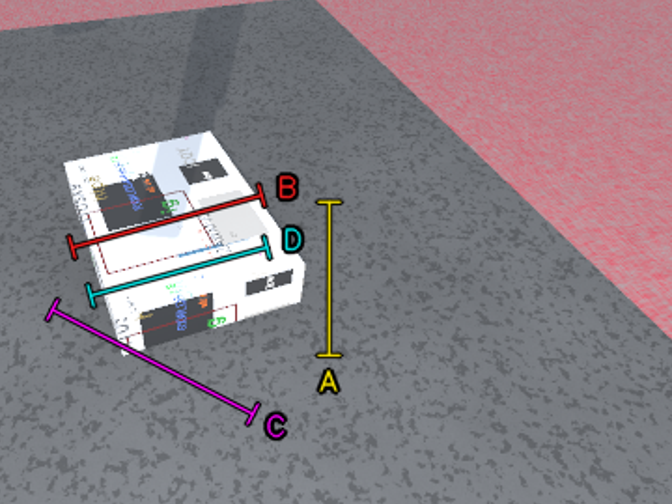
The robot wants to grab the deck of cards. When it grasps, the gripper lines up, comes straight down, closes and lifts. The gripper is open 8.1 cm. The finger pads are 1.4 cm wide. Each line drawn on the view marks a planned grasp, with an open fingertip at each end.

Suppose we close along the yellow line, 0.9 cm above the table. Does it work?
No
